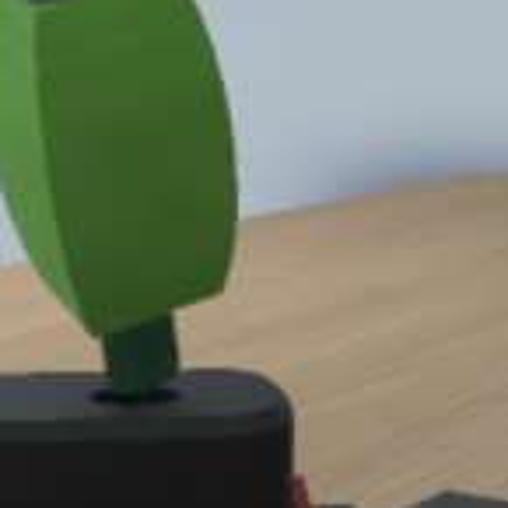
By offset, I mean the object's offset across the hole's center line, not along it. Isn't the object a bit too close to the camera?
No
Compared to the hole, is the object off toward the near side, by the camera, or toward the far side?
Toward the far side, 2 mm.
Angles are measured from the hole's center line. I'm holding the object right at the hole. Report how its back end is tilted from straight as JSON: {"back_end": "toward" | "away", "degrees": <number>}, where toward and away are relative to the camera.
{"back_end": "toward", "degrees": 17}
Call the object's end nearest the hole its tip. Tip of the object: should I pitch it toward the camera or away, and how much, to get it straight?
Toward, 17°
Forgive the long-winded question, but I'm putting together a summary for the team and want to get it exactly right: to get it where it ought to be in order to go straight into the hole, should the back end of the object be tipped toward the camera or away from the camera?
Away
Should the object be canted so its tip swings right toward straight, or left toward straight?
Left
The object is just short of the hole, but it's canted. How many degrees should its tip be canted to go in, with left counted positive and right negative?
+7°
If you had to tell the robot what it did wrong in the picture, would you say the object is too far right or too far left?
I'd say it's too far right.
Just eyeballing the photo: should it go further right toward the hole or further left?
It should go further left.
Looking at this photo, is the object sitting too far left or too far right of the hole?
It's sitting too far right.
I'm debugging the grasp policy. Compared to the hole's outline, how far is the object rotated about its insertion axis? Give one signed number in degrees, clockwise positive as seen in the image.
-21°
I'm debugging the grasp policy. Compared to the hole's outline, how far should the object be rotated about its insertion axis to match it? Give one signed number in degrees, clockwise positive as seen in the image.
21°
